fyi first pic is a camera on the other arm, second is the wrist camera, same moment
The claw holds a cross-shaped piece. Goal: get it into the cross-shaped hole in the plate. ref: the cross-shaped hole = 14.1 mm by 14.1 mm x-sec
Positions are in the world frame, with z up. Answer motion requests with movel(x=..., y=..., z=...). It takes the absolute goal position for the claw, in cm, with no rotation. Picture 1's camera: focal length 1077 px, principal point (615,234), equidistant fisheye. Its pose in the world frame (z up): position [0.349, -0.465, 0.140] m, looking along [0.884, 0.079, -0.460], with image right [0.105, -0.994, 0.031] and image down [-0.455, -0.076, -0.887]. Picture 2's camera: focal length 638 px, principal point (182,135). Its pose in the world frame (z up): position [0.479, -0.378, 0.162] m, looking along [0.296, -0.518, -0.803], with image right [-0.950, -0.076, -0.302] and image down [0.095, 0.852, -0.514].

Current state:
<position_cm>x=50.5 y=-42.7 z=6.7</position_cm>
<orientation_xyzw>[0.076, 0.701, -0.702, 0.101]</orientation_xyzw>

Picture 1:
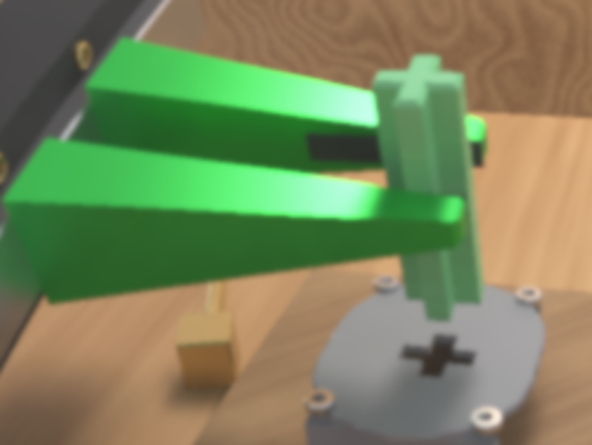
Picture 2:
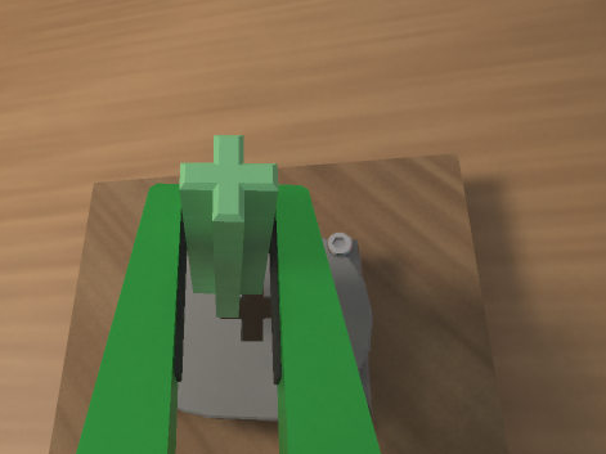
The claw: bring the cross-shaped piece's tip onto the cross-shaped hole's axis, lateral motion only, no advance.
movel(x=50.2, y=-42.6, z=6.7)
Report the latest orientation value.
[0.076, 0.701, -0.702, 0.101]
